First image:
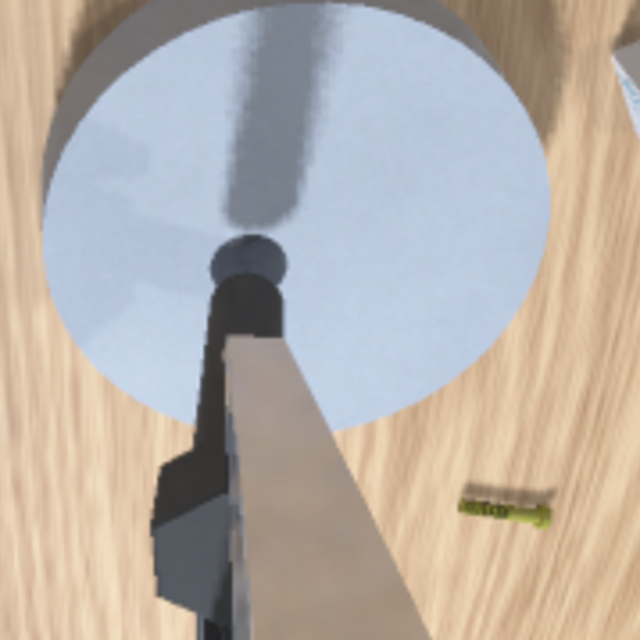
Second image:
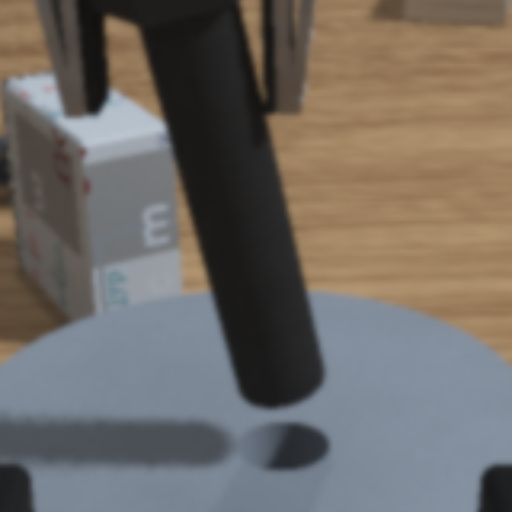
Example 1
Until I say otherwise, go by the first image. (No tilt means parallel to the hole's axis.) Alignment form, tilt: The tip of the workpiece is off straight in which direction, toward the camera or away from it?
The tip is off straight by 12° away from the camera.

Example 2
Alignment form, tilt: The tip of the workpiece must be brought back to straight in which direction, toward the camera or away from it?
The tip must be brought back 12° toward the camera.

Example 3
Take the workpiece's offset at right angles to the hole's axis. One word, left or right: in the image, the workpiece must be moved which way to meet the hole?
right

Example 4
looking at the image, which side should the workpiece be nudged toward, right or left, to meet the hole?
right

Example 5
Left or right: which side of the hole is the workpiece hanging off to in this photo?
left

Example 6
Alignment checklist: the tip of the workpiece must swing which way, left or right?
left
